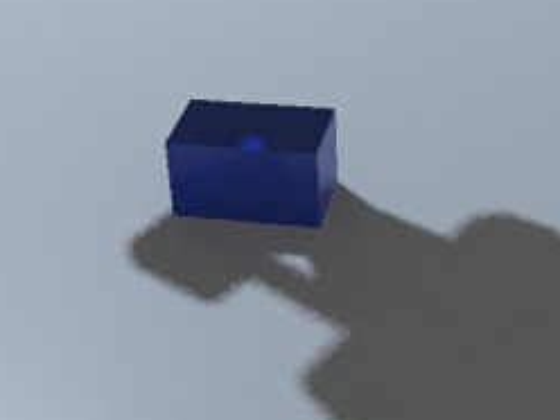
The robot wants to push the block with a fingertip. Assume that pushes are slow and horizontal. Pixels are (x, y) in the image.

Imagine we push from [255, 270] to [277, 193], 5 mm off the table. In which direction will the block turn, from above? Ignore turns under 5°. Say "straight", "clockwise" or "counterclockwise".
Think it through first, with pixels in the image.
In the image, it goes mostly up.
The center of mass is at [253, 162]. Projected to the push's height, it's at [255, 186].
The push's line passes right of the center of mass.
Pushing up, right of the center of mass, turns it counterclockwise.
Answer: counterclockwise
